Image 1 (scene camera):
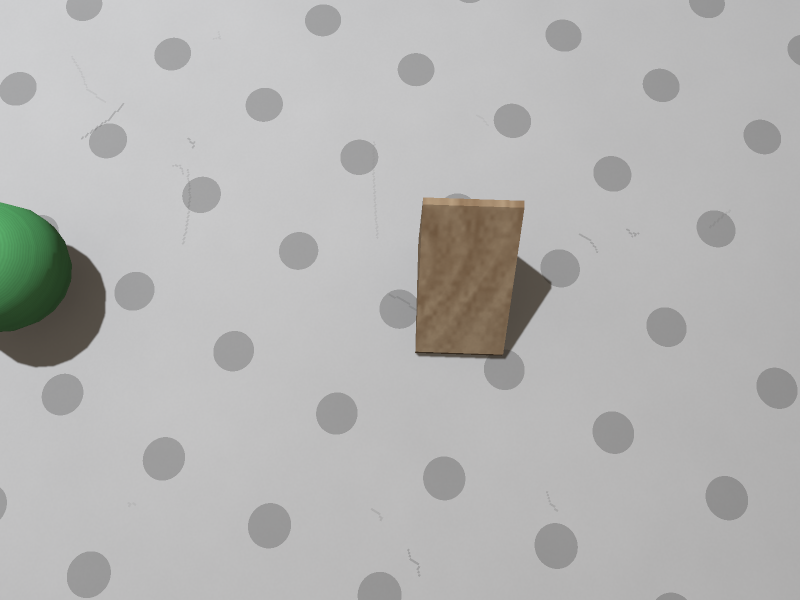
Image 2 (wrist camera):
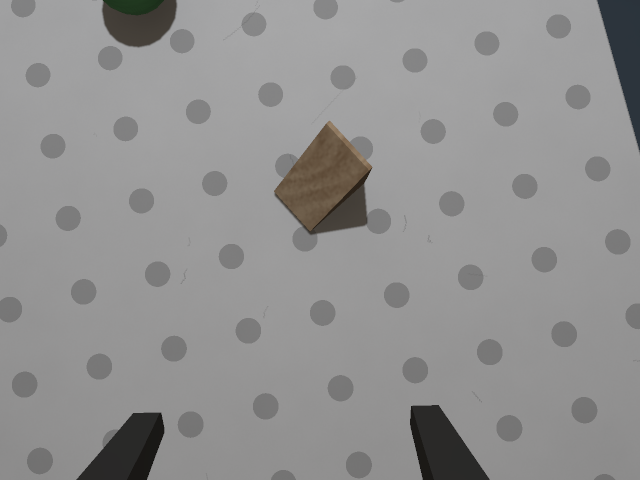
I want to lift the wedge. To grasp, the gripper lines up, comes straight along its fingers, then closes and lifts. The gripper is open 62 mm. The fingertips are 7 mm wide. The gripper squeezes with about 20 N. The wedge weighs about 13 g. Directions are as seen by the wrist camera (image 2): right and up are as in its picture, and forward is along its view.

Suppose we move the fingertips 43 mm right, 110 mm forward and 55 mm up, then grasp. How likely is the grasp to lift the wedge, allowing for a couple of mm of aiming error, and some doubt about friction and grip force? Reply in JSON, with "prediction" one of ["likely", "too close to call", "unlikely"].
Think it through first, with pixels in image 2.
Open fingertips: [327, 219] and [453, 216]
Their height above the table: 7 mm
Way in: a finger hits the wedge at [322, 217].
Answer: {"prediction": "unlikely"}

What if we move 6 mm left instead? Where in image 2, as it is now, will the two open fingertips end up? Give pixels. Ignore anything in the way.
[138, 420] and [385, 414]

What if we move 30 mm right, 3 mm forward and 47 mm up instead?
[283, 232] and [524, 225]

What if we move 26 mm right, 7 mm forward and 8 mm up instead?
[271, 380] and [503, 374]

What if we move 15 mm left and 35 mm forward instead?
[153, 378] and [343, 373]

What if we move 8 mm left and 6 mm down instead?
[130, 446] and [378, 440]

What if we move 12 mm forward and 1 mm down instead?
[177, 407] and [401, 402]

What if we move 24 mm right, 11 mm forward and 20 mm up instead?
[263, 332] and [489, 326]
